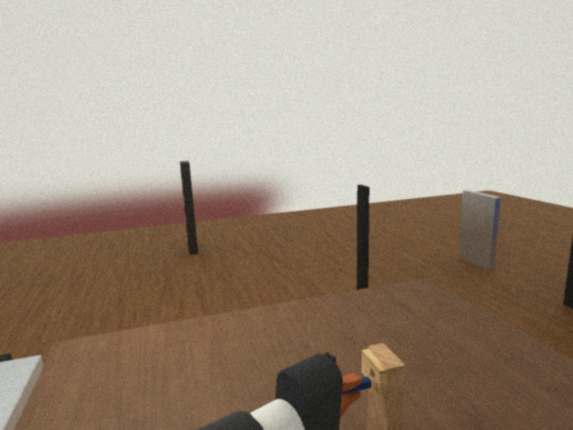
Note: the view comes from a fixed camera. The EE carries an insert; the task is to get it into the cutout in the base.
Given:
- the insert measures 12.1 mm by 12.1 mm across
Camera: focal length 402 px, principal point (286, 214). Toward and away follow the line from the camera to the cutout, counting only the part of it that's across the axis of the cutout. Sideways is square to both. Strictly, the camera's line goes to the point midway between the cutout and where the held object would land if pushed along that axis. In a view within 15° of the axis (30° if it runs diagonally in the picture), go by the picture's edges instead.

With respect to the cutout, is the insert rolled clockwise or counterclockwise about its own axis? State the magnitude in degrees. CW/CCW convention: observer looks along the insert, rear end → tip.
Unclear from this view: somewhere between 10° clockwise and 38° counterclockwise. I'd look again from closer, or from another side.
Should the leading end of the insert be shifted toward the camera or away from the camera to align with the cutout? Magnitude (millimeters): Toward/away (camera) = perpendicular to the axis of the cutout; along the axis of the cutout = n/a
Hard to tell from this view: probably between 9.0 mm toward and 6.0 mm away. A closer look or another angle would help.
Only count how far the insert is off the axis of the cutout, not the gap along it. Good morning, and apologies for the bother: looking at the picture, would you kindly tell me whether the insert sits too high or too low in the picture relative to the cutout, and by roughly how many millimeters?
Too low, by 8.4 mm
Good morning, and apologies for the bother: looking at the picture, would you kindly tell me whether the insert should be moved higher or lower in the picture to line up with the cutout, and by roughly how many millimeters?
Higher, by 8.4 mm
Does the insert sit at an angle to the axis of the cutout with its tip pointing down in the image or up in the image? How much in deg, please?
down, 2°
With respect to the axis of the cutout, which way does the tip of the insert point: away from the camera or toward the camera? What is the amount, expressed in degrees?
Hard to tell from this view: probably between 9° toward and 20° away. A closer look or another angle would help.
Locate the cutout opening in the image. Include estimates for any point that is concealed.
(372, 374)
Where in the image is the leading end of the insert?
(369, 382)
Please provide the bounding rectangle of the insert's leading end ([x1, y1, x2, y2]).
[366, 375, 371, 388]
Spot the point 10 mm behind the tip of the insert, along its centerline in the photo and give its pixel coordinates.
(362, 383)
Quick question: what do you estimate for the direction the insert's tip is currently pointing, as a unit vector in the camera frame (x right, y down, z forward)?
[0.96, -0.05, 0.29]
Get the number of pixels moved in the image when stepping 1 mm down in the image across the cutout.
0.8
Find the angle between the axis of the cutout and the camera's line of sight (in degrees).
67°
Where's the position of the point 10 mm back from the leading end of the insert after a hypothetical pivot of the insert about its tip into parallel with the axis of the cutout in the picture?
(362, 383)
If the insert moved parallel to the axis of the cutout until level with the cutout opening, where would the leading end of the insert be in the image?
(374, 381)
